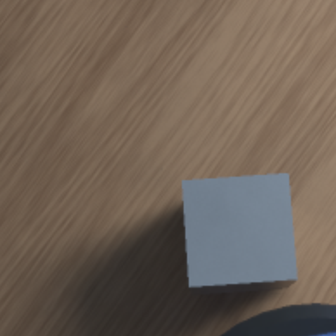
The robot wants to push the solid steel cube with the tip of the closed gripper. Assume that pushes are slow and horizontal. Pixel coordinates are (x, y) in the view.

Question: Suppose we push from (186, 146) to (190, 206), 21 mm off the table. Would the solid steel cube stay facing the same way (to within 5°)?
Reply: No.
